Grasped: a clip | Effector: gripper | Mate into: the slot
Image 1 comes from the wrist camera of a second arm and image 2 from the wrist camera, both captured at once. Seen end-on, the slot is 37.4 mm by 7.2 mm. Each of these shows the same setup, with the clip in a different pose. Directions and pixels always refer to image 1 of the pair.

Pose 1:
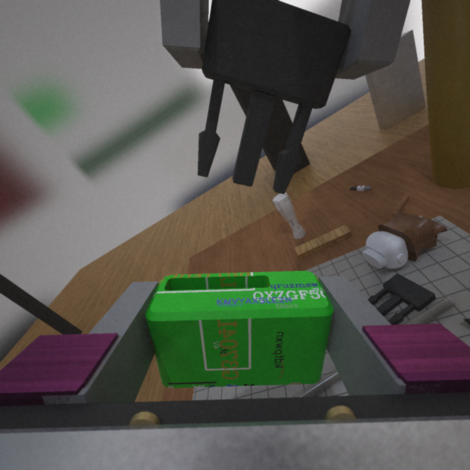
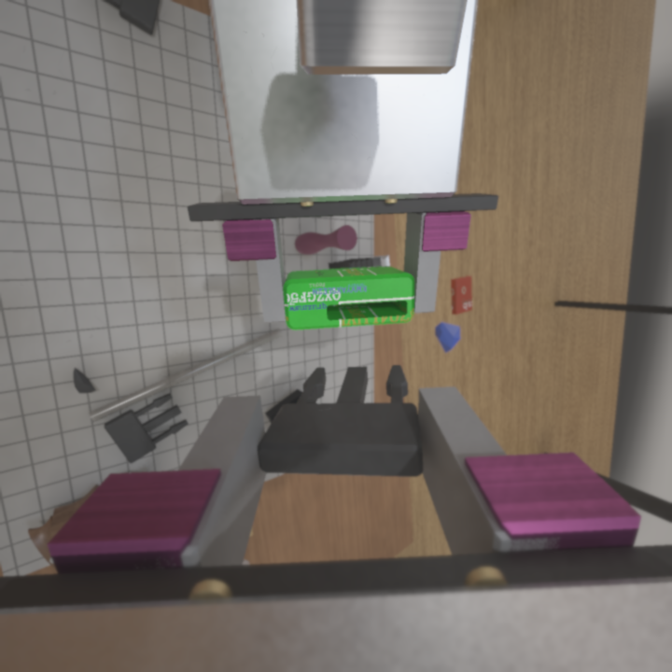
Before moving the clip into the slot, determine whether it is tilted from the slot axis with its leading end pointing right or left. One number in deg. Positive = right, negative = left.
-15
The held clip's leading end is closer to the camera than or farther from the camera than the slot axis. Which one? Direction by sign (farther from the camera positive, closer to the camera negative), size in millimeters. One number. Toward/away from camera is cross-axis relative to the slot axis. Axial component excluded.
16
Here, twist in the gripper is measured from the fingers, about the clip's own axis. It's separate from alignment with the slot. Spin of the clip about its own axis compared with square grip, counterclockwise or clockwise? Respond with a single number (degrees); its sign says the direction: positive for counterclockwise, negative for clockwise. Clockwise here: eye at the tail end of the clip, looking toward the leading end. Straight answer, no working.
3
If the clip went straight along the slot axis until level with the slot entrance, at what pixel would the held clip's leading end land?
(243, 258)
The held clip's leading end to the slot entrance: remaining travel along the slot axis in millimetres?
32 mm

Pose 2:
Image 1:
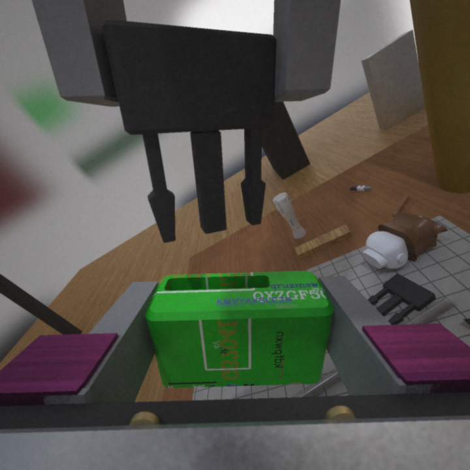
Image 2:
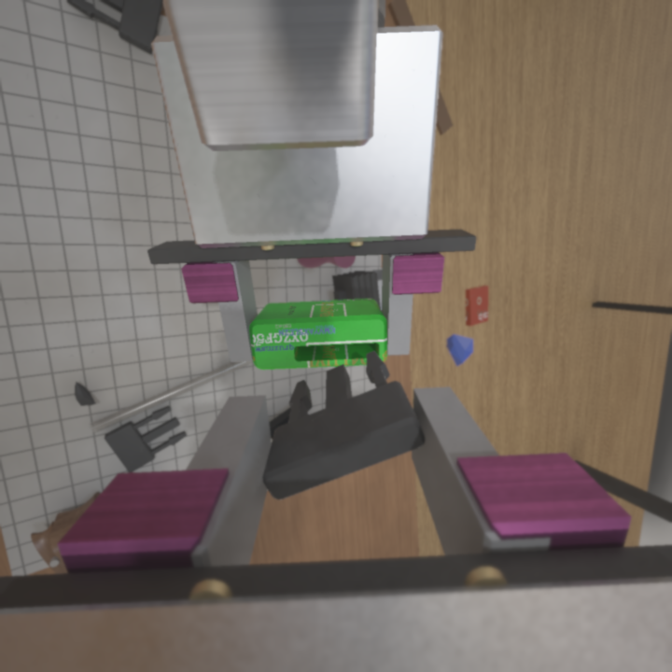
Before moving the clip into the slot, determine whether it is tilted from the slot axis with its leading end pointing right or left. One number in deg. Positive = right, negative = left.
1
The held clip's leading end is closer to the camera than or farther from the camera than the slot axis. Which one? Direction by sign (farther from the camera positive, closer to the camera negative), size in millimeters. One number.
0
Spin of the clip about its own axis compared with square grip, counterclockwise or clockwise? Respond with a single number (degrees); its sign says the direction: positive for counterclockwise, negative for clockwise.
21
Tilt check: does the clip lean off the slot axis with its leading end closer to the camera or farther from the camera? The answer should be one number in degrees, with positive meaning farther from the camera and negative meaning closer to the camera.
1
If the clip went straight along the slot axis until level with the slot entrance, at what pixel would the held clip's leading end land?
(217, 282)
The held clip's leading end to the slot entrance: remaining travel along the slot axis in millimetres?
21 mm
